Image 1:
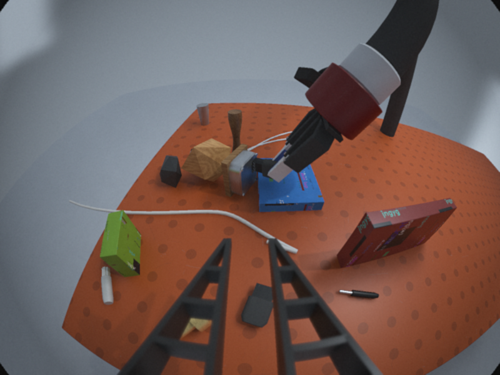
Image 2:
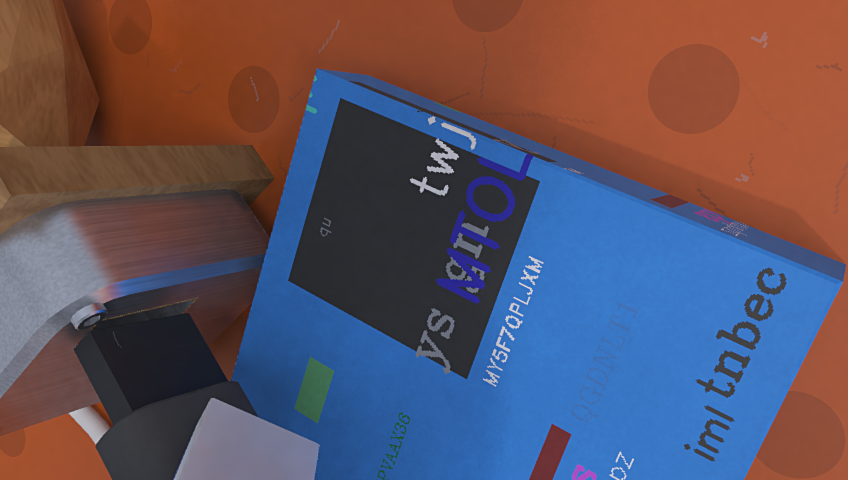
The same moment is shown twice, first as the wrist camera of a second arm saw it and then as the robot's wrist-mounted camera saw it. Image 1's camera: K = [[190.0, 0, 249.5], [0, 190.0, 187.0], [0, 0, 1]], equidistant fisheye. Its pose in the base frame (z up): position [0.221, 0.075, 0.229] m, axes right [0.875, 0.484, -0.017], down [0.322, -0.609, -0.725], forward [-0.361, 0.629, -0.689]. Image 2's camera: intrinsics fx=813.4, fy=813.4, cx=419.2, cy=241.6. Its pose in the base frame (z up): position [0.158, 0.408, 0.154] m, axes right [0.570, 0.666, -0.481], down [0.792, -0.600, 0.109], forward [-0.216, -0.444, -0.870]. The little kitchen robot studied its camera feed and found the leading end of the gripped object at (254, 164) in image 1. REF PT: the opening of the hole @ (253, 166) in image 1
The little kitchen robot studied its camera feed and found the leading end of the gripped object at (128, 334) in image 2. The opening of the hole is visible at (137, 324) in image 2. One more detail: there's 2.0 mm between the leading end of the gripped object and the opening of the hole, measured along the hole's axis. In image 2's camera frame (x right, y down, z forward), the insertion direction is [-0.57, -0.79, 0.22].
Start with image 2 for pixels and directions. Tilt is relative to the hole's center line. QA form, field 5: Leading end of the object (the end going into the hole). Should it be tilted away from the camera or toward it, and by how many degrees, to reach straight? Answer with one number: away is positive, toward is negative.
-2°
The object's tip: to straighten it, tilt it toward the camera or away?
Toward, by 2°.
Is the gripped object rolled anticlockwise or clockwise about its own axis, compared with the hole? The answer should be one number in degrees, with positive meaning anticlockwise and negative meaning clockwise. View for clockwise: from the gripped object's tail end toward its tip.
-1
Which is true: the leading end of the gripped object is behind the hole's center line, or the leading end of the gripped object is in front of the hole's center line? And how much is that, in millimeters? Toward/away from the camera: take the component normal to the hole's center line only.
3 mm in front
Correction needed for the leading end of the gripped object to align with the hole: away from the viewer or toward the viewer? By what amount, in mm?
3 mm away
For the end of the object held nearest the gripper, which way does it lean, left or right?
left
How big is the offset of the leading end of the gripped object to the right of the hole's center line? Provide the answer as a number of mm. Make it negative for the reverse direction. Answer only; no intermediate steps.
-2
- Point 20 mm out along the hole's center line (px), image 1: (264, 170)
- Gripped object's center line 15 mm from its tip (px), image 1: (262, 167)
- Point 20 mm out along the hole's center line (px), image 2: (188, 409)
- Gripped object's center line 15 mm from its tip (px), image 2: (165, 400)
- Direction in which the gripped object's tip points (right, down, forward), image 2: [-0.55, -0.80, 0.26]
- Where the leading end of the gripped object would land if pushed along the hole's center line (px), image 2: (123, 326)
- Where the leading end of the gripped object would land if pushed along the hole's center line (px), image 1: (253, 164)
